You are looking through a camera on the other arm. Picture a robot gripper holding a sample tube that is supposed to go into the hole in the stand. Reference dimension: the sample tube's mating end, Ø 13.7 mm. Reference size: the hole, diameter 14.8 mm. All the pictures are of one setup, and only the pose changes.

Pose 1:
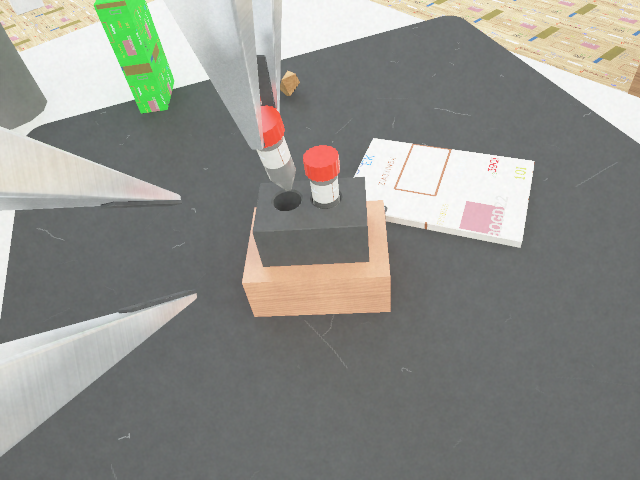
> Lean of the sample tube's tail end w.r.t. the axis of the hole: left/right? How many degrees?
left, 7°
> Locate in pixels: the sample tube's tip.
(288, 188)
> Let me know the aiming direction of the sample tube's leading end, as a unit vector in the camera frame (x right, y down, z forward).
[0.20, 0.53, 0.82]

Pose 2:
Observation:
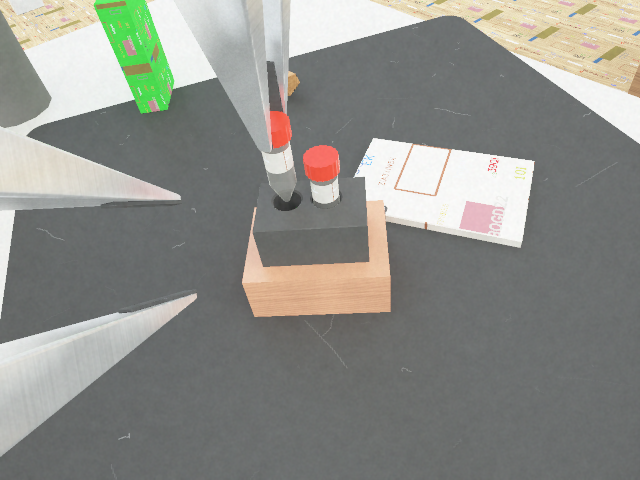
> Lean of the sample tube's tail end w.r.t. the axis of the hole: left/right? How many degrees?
0°
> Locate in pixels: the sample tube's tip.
(286, 199)
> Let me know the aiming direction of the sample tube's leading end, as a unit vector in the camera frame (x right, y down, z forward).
[0.11, 0.67, 0.74]

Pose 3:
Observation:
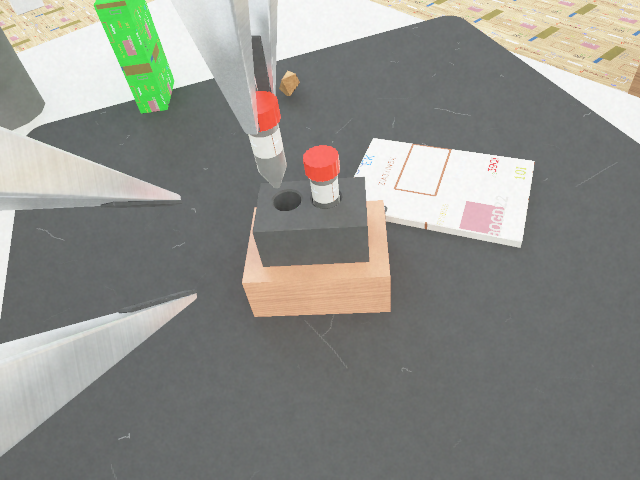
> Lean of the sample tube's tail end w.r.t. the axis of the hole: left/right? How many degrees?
0°
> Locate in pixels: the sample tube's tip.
(276, 185)
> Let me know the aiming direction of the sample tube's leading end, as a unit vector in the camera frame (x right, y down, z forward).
[0.11, 0.64, 0.76]

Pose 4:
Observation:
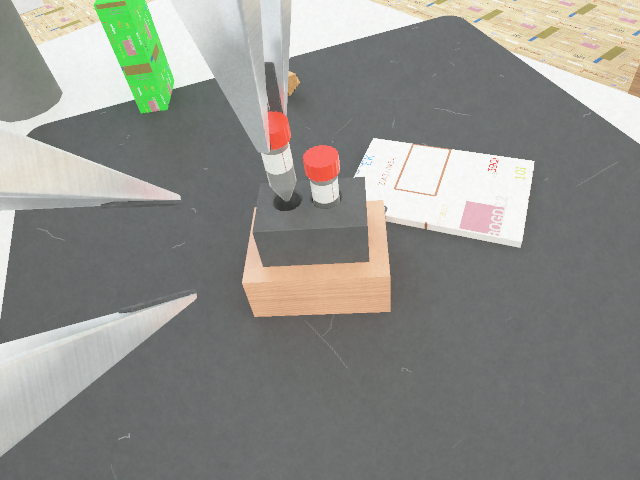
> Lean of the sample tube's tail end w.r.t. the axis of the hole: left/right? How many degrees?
left, 1°
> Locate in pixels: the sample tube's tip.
(287, 199)
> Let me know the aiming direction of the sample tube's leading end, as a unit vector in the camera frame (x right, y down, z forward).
[0.12, 0.64, 0.76]
